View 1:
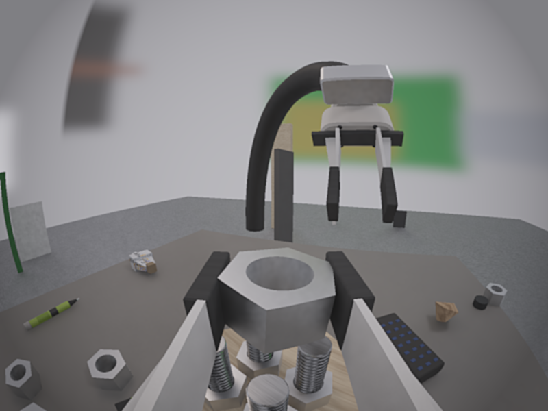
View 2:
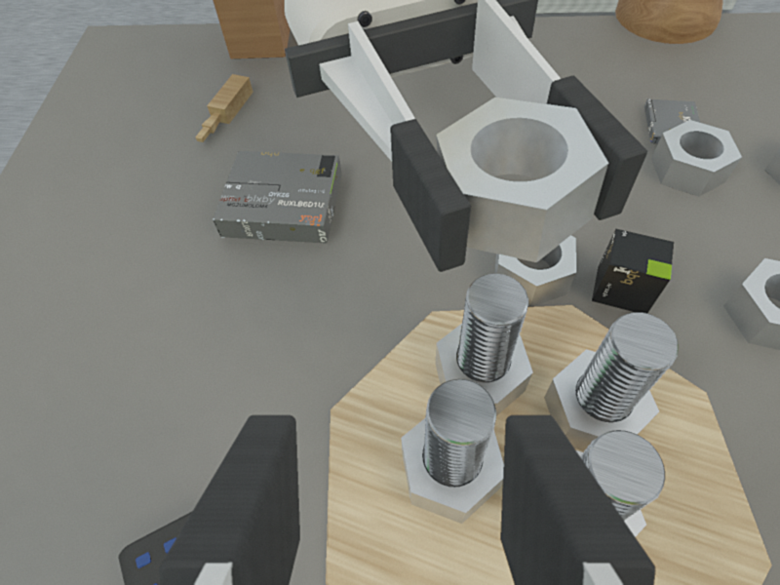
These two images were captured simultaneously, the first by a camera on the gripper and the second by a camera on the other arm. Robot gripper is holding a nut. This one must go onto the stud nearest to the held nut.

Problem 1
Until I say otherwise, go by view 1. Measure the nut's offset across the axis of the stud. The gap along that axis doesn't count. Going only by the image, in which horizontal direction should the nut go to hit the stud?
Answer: Leftward
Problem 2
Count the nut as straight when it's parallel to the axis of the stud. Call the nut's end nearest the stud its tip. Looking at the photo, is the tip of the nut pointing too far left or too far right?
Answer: It's pointing too far left.
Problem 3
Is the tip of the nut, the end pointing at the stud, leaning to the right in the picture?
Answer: No
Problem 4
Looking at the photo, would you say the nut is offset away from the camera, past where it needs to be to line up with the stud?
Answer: Yes
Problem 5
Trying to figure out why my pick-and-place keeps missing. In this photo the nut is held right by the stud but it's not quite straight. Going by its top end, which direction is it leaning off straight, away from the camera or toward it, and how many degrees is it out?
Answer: Toward the camera, 2°
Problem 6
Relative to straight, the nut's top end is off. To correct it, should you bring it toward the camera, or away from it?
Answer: away
